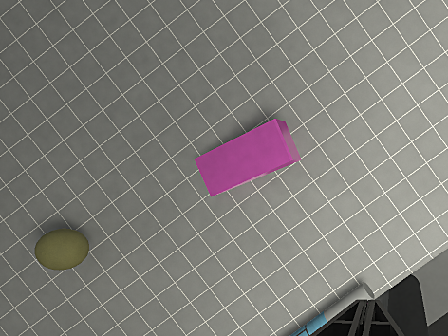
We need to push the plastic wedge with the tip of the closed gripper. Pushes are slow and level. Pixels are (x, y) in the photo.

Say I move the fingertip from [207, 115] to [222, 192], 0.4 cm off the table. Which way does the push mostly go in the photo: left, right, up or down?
down

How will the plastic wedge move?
It slides, and turns counterclockwise by about 40° (seen from above).
